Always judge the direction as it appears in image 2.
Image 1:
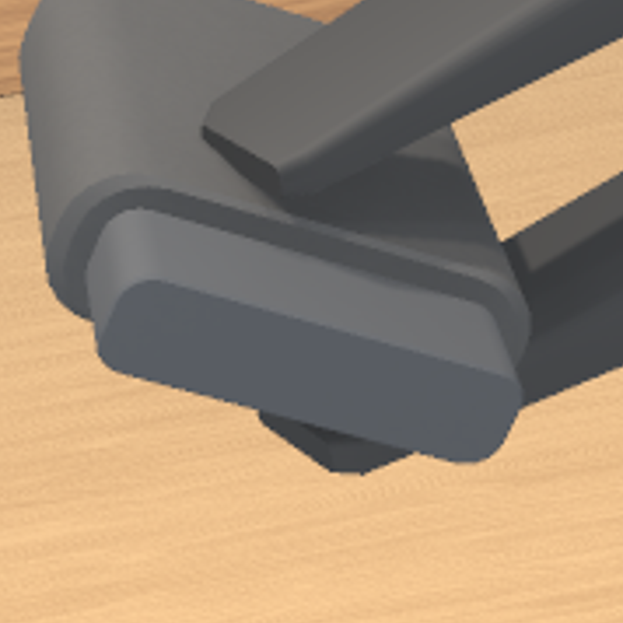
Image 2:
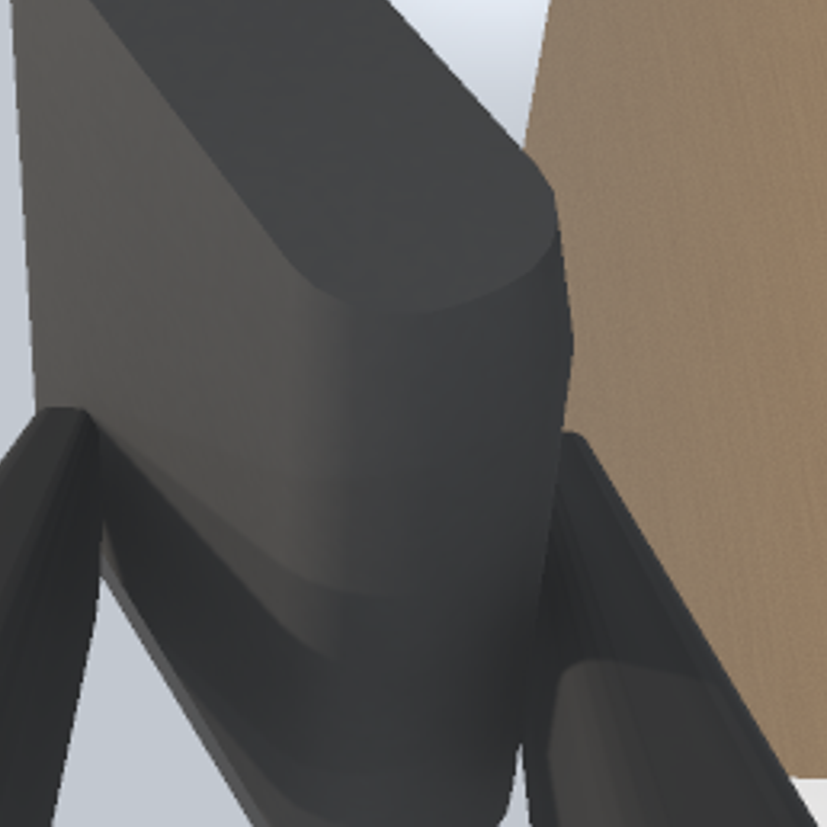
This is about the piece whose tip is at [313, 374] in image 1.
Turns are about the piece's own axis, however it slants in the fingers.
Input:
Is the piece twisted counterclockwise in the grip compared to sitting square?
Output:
yes

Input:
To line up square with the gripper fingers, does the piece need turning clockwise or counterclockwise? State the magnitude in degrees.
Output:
clockwise, 32°
